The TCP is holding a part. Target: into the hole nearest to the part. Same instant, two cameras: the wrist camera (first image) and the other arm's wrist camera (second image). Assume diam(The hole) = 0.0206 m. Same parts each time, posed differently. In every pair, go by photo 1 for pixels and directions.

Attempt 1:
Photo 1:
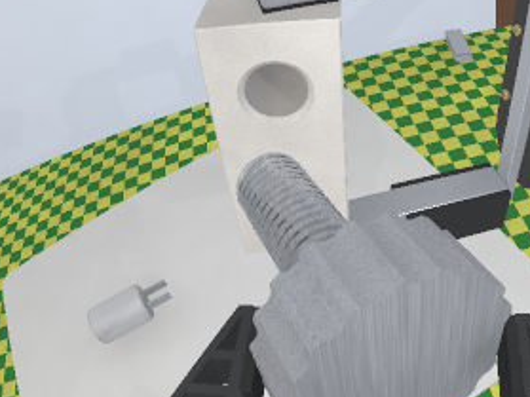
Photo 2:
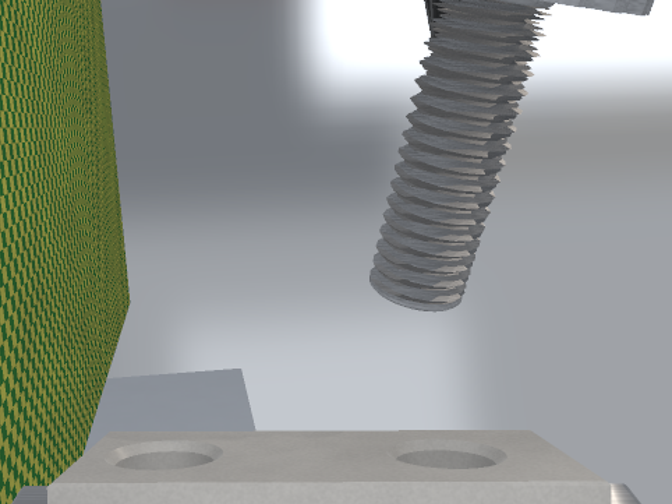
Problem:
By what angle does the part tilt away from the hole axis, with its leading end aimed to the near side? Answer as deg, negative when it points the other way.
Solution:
-16

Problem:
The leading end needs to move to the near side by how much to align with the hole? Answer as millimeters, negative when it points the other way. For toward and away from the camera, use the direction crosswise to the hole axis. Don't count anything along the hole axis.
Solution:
6.6

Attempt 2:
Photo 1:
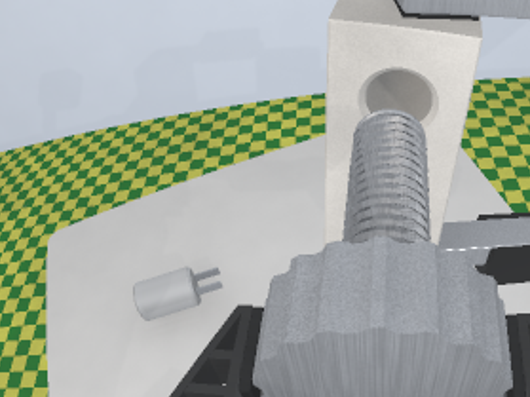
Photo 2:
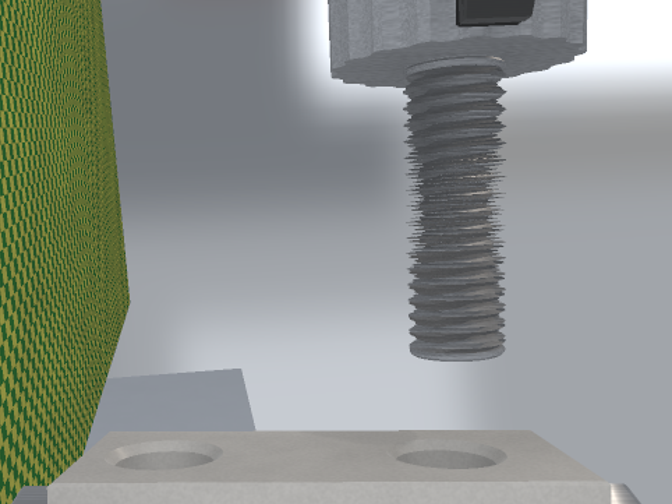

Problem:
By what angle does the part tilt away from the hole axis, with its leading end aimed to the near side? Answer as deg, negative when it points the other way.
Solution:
2

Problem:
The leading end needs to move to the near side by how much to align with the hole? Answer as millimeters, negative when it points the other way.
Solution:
-2.2

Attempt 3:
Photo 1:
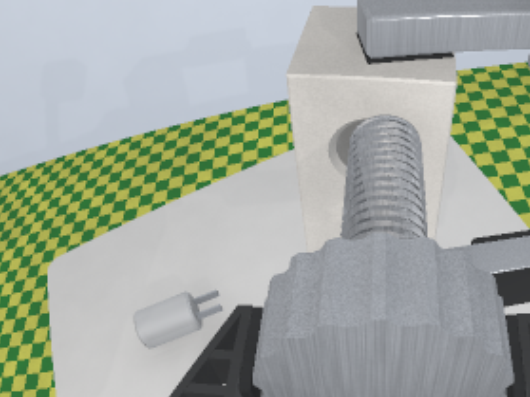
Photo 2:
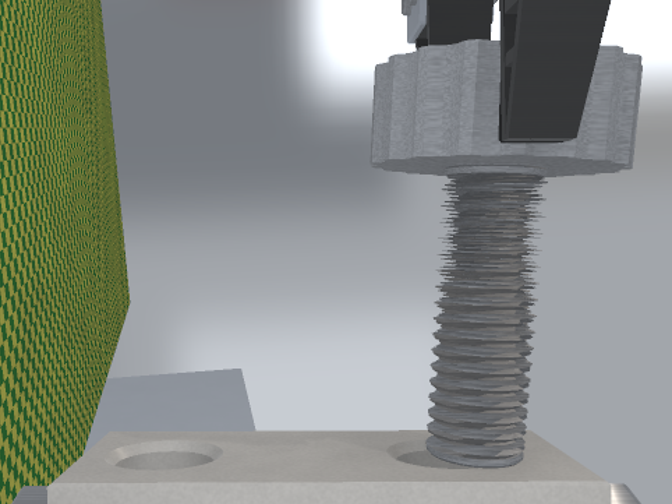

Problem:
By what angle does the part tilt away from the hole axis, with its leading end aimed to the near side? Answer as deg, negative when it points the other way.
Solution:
-3

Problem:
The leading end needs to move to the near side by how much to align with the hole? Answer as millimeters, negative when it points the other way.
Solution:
-5.2
